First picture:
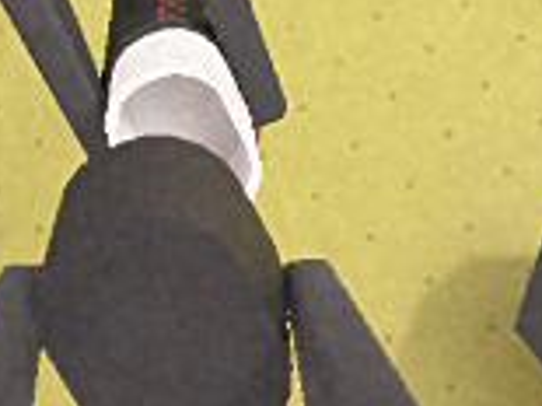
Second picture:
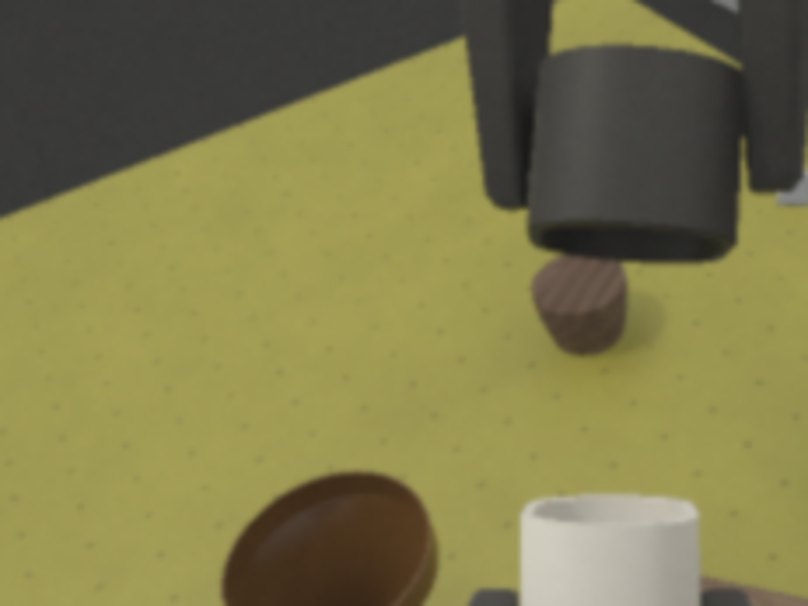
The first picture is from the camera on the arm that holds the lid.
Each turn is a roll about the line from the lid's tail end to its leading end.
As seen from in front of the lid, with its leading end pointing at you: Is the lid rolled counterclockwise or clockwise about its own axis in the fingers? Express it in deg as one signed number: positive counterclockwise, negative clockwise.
-27

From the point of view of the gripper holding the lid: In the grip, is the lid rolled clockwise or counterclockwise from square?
counterclockwise

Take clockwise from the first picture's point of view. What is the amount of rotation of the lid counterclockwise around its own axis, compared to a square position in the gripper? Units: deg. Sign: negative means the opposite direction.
27

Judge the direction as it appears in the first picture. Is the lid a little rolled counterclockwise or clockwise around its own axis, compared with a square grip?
counterclockwise
